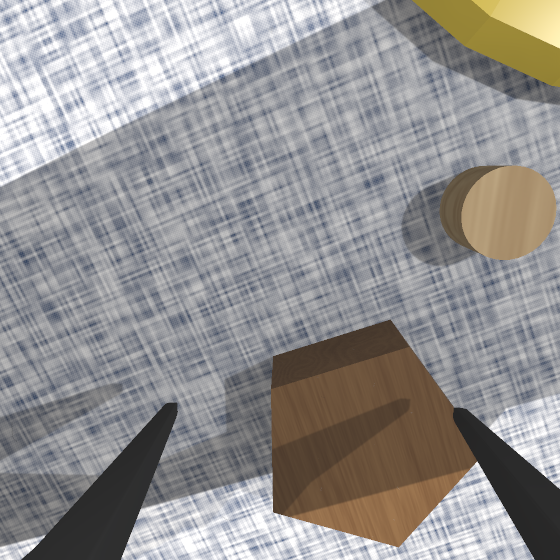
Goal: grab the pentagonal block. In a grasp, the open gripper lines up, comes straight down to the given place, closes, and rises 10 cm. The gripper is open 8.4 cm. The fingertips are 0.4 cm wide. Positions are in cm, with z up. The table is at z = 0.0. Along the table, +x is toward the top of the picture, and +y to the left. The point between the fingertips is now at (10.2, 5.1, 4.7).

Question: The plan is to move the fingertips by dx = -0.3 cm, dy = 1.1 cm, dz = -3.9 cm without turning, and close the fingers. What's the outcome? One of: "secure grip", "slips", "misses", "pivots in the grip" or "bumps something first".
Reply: bumps something first
